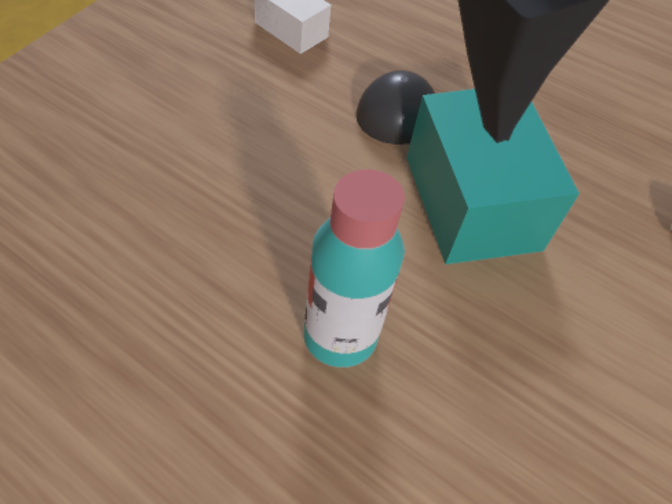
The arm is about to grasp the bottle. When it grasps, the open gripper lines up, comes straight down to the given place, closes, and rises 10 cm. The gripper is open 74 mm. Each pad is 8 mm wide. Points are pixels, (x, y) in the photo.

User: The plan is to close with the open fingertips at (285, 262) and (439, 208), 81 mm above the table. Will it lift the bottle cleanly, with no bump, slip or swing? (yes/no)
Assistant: yes
